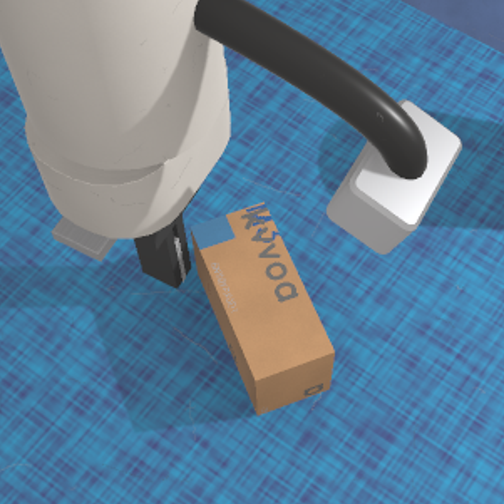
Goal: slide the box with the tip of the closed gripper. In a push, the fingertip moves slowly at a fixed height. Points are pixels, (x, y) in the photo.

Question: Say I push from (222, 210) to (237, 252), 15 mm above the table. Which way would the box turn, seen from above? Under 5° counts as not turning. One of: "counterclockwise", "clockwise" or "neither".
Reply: neither

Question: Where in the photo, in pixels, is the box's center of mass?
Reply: (260, 309)
